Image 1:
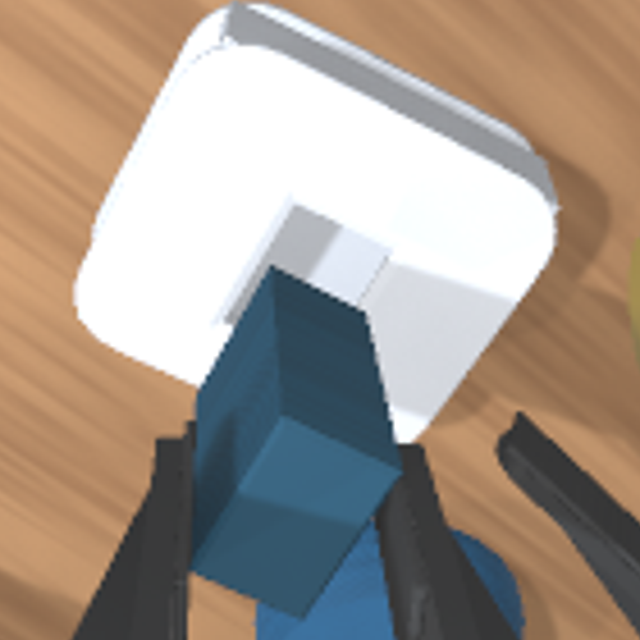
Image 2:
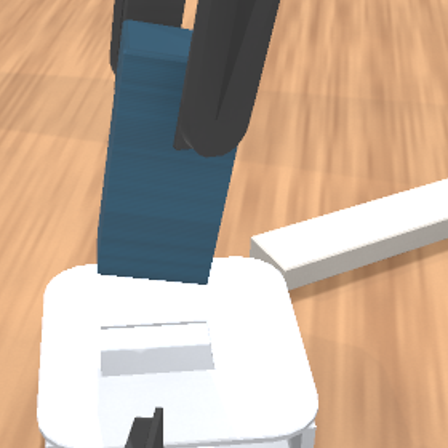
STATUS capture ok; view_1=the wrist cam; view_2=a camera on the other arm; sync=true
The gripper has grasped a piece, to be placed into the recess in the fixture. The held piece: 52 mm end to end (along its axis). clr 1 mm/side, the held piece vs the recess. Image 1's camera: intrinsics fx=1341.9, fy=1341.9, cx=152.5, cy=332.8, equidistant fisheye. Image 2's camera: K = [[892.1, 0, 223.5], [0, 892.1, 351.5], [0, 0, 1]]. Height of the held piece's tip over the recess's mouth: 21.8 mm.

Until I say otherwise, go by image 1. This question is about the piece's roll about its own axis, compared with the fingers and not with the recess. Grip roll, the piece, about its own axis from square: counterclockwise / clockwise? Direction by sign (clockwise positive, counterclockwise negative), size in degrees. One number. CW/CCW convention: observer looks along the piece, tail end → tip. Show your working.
Across its tip, its midline runs from (237, 331) to (321, 372)
Square in the fingers, that would run from (231, 350) to (328, 353)
So it's rolled about 26° clockwise
Answer: 26
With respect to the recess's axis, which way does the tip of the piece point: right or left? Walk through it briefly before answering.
Tip at (279, 351)
50 mm back along its center line: (292, 519)
If it were straight, that would be at (263, 570)
The difference has a component of 26.1 px right
At about 7.97 px/mm, that's 26.1 / 7.97 = 3.3 mm
Its tail end leans asin(3.3 / 50) = 4° that way, so its tip points left
Answer: left
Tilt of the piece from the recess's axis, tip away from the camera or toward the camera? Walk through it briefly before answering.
If it were straight, the piece would be seen about 34° from end-on
It's seen about 25° from end-on
Its tail end leans 34 - 25 = 9° toward the camera, so its tip points away from the camera
Answer: away
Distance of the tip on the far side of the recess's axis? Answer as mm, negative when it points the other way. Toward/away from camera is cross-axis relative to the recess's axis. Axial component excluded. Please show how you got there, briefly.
Image 1: tip at (279, 351), recess at (306, 289)
Image 2: tip at (150, 261), recess at (156, 344)
Let g be the gap along the axis, d the offset away from image 1's camera, and s the offset to the right in image 1
s ≈ -3.9 mm
In image 1 it looks 9.9 mm out along the axis: 0.52 g + 0.86 d + 0.01 s = 9.9
In image 2 it looks 19.4 mm out along the axis: 0.77 g - 0.29 d - 0.57 s = 19.4
Solving: g = 21.7 mm, d = -1.6 mm
Answer: -1.6
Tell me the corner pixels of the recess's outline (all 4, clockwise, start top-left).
(295, 204), (393, 253), (317, 368), (222, 324)
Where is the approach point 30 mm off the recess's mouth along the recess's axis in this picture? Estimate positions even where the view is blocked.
(302, 391)
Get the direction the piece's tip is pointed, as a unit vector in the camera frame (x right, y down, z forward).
[0.05, -0.40, 0.91]
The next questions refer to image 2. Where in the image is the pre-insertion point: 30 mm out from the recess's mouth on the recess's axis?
(151, 241)
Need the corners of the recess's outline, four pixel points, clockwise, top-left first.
(100, 323), (207, 317), (215, 366), (101, 373)
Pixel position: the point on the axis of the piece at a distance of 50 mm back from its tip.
(186, 50)
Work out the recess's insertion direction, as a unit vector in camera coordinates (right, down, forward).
[-0.02, 0.76, 0.65]
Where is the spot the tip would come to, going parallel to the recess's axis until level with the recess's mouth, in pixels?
(154, 333)
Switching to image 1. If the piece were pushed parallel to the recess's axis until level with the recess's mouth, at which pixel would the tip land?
(284, 280)
